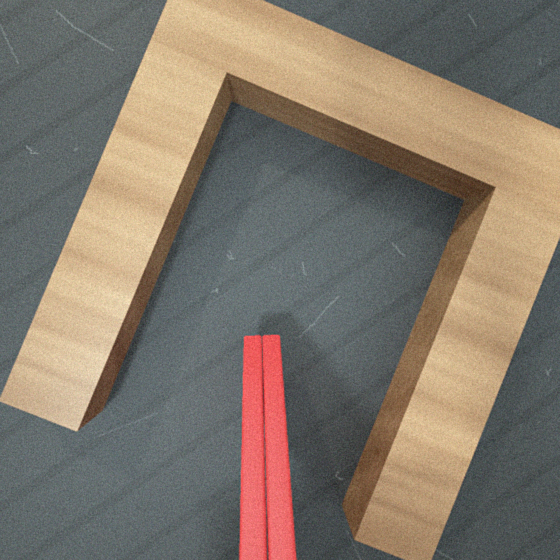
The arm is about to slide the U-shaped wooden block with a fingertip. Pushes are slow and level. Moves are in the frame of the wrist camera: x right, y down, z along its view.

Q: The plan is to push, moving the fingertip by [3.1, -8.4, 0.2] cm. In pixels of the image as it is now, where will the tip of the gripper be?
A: [393, 13]

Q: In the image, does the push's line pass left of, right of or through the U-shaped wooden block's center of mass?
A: Through it

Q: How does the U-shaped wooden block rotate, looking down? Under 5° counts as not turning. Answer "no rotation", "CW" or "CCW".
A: no rotation
